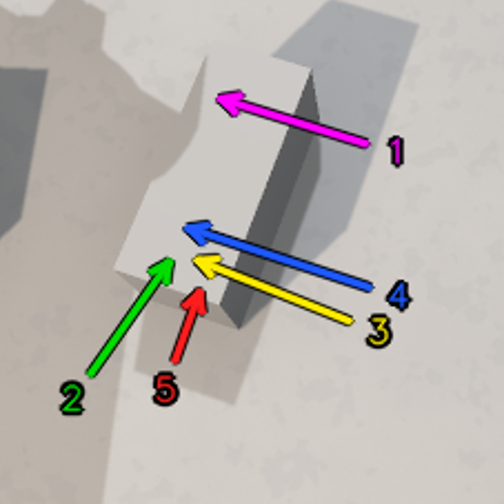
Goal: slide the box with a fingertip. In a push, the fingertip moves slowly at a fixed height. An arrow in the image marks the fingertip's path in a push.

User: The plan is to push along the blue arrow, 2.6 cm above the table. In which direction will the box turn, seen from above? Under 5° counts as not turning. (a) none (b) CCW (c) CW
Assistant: c

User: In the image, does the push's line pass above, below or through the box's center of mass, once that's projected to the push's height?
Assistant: Below it

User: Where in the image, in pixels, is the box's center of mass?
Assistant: [226, 187]

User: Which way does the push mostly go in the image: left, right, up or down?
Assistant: left
